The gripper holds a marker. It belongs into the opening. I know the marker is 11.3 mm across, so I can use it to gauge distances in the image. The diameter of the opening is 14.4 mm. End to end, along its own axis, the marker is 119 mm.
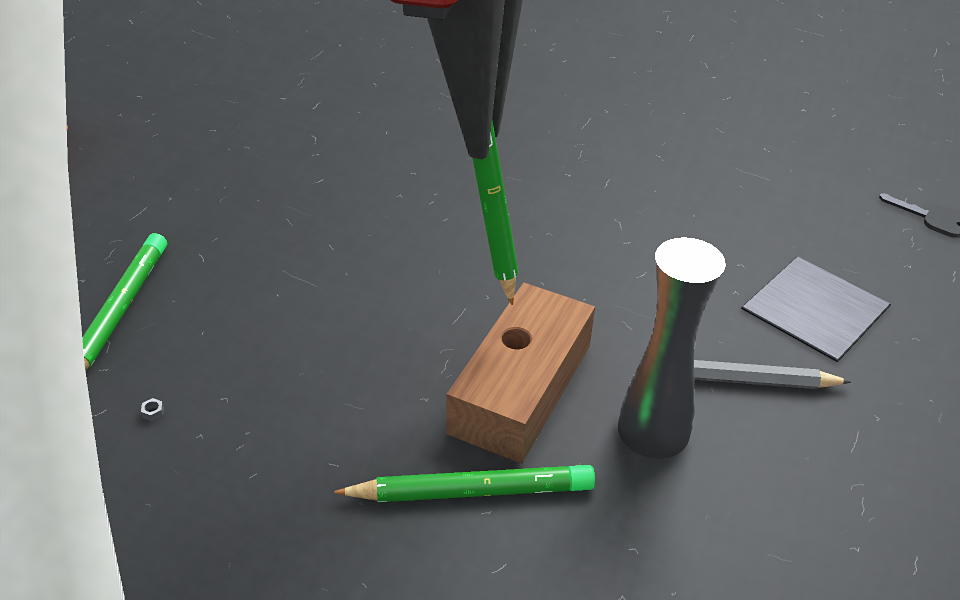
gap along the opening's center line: 19.7 mm
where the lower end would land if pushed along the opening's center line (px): [510, 333]
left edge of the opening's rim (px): [501, 337]
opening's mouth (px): [516, 338]
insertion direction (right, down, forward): [-0.03, 0.74, 0.67]
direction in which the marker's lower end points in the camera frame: [0.16, 0.77, 0.61]
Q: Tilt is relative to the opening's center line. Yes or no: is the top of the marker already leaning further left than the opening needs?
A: yes
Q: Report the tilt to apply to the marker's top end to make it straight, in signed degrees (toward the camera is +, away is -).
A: +3°
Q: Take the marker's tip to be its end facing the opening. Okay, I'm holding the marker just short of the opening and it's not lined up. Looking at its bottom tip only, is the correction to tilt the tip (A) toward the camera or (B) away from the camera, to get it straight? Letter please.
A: B
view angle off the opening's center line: 45°
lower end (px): [512, 304]
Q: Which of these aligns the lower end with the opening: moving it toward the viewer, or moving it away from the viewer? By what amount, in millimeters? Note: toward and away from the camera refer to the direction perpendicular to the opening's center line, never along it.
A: 3.1 mm toward
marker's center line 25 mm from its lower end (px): [504, 263]
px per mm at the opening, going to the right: 2.0
